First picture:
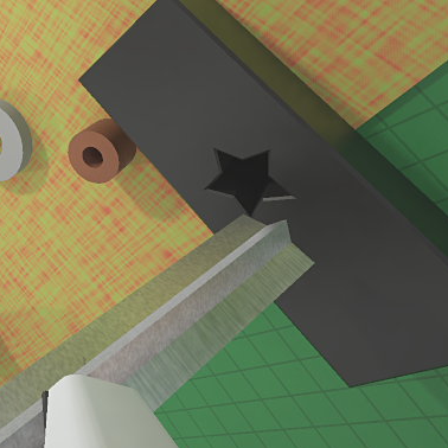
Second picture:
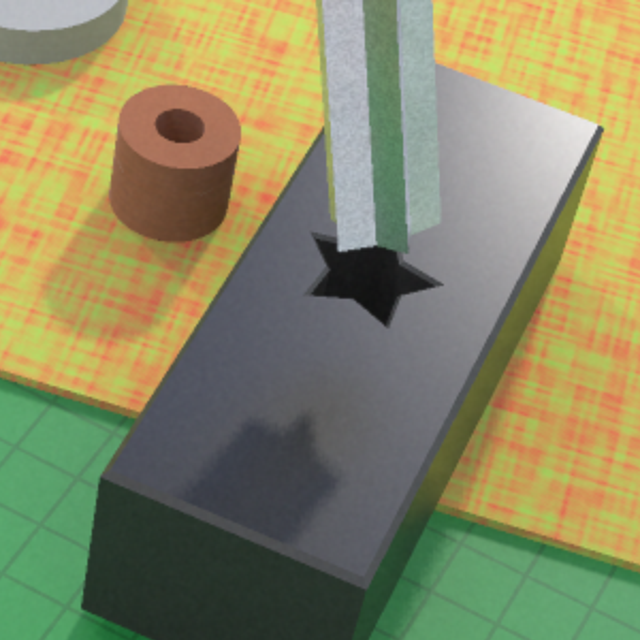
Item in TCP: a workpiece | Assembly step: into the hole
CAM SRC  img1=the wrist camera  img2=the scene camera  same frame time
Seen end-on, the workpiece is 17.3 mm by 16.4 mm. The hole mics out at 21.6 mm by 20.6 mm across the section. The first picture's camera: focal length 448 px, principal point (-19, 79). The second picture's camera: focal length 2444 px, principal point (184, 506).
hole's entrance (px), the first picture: (245, 181)
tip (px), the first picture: (272, 244)
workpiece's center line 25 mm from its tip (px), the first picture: (212, 294)
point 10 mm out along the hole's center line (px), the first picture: (238, 195)
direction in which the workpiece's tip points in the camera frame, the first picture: [0.84, -0.26, 0.47]
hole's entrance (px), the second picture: (368, 272)
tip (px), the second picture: (382, 229)
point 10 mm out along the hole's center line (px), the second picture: (379, 228)
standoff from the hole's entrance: 21 mm
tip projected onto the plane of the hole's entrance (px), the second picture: (358, 322)
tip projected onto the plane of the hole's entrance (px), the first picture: (283, 209)
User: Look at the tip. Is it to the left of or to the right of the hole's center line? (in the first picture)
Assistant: right
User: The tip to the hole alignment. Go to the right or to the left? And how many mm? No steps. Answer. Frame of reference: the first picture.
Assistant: left, 11 mm
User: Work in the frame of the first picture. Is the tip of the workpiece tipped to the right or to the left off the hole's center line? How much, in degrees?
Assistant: right, 18 degrees
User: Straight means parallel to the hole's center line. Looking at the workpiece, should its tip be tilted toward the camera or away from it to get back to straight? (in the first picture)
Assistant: away
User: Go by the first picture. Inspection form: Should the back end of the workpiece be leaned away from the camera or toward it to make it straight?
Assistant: The back end should be leaned 10° toward the camera.
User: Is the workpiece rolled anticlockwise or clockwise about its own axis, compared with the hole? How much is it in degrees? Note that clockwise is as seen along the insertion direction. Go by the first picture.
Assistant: anticlockwise, 10 degrees
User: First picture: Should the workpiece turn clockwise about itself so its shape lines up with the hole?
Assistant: yes
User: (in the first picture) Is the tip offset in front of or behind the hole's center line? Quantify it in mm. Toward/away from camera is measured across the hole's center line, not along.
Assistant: behind, 4 mm
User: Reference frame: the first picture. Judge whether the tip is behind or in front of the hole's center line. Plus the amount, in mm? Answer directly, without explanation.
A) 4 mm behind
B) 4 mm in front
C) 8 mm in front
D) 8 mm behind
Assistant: A
